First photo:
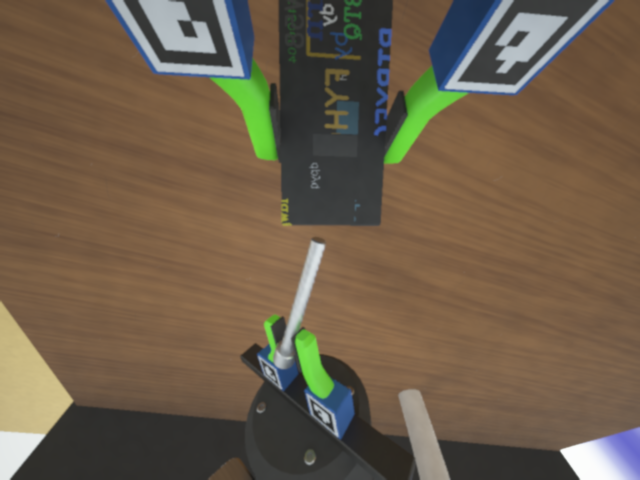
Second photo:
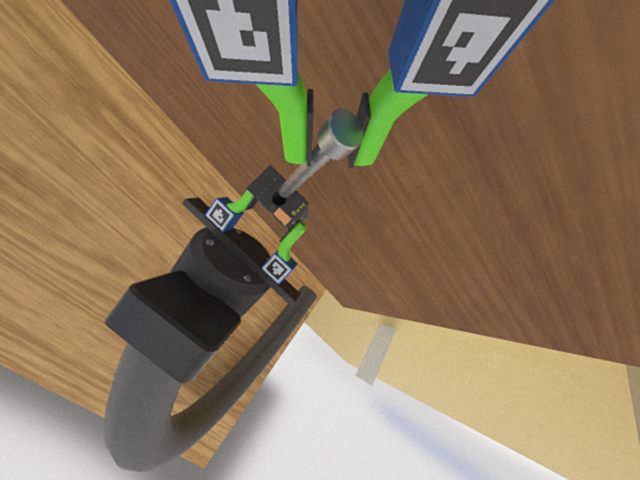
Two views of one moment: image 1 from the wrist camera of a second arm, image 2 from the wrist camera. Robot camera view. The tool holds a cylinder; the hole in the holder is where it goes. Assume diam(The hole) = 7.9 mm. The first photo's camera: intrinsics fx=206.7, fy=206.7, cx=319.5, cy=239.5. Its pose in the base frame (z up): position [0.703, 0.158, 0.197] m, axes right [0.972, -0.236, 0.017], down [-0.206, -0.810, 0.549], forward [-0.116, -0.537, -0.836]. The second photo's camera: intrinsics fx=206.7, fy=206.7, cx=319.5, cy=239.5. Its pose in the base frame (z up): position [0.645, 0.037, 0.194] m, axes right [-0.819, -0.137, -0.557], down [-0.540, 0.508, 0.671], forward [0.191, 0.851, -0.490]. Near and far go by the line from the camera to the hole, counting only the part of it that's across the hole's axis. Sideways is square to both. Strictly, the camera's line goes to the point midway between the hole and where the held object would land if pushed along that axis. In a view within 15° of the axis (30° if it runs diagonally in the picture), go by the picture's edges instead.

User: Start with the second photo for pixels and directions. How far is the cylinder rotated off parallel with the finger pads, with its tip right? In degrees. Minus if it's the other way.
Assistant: -19
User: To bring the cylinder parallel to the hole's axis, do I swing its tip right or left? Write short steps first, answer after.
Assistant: Tip at (284, 192)
50 mm back along its center line: (326, 149)
If it were straight, that would be at (267, 143)
The difference has a component of 53.1 px right
At about 3.44 px/mm, that's 53.1 / 3.44 = 15.4 mm
Its tail end leans asin(15.4 / 50) = 18° that way, so its tip points left
So: Right
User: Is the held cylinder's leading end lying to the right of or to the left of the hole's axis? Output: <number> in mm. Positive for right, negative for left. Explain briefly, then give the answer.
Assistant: Tip at (284, 192), hole at (279, 198)
Gap along the axis ≈ 6.0 mm
Pushed straight in, it lands at (285, 195)
Its miss has a component of 7.0 px right
Scale that way ≈ 1.84 px/mm
Offset = 7.0 / 1.84 = 3.8 mm
So: 3.8
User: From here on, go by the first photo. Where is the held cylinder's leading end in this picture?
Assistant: (319, 239)
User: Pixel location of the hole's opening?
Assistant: (323, 223)
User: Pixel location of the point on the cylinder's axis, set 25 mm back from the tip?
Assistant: (302, 295)
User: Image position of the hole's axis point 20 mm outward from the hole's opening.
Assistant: (322, 280)
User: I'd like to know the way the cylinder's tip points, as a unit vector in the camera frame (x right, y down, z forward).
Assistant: [0.27, -0.90, -0.35]
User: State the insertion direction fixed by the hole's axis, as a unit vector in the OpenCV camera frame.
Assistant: [0.01, -0.99, -0.15]
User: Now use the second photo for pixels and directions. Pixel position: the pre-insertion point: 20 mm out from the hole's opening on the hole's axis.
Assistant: (274, 187)
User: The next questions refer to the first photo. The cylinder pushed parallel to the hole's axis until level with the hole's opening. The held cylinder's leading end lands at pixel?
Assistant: (319, 222)
